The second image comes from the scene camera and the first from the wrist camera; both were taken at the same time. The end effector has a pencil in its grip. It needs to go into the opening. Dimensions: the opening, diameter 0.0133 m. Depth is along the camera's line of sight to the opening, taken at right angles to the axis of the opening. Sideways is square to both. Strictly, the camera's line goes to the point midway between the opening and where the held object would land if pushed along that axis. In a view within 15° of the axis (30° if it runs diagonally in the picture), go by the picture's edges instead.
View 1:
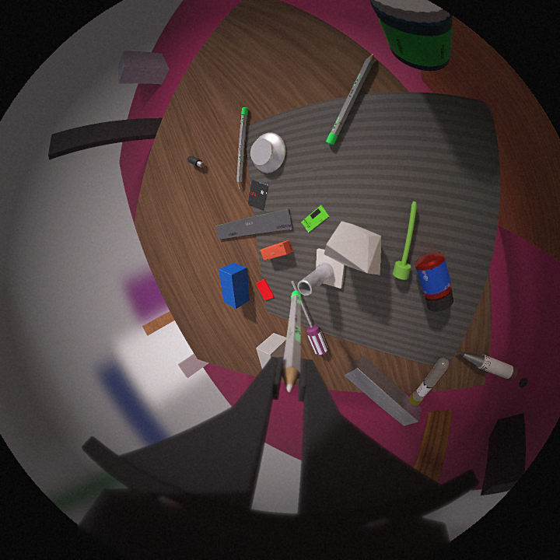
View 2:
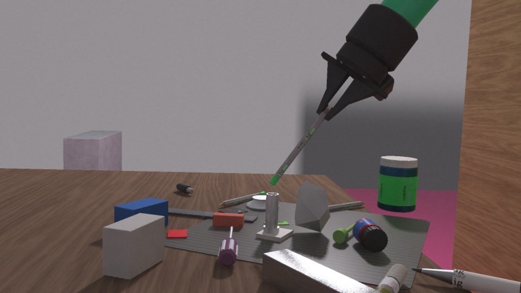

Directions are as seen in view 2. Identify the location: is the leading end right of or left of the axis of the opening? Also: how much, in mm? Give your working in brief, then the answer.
Leading end at [271, 183], opening at [272, 193]
Gap along the axis ≈ 13.0 mm
Pushed straight in, it lands at [271, 193]
Its miss has a component of 1.2 px left
Scale that way ≈ 0.78 px/mm
Offset = 1.2 / 0.78 = 1.5 mm
Final answer: Left, 1.5 mm

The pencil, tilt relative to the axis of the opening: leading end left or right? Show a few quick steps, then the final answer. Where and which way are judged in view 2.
Leading end at [271, 183]
50 mm back along its center line: [295, 152]
If it were straight, that would be at [273, 145]
The difference has a component of 22.3 px right
At about 0.79 px/mm, that's 22.3 / 0.79 = 28.2 mm
Its back end leans asin(28.2 / 50) = 34° that way, so its leading end points left
Final answer: Left

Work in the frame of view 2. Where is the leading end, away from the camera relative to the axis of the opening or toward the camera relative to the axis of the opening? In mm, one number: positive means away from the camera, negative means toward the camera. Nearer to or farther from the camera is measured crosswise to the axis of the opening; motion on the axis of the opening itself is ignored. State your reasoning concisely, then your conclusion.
View 2: leading end at [271, 183], opening at [272, 193]
View 1: leading end at [296, 294], opening at [304, 288]
Let g be the gap along the axis, d the offset away from view 2's camera, and s the offset to the right in view 2
s ≈ -1.5 mm
In view 2 it looks 12.6 mm out along the axis: 0.98 g + 0.2 d = 12.6
In view 1 it looks -0.1 mm across the axis (down is positive): -0.91 d + 0.41 s = -0.1
Solving: g = 13.0 mm, d = -0.6 mm
Final answer: -0.6

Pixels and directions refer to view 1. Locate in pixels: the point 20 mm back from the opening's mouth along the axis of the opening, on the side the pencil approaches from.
[293, 297]

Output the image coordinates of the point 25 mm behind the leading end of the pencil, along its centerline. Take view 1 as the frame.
[295, 303]

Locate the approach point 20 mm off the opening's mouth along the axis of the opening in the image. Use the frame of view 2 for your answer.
[273, 178]

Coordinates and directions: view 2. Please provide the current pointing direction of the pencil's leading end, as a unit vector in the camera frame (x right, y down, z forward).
[-0.59, 0.80, 0.09]

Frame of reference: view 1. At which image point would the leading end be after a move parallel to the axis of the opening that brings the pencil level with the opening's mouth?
[303, 289]
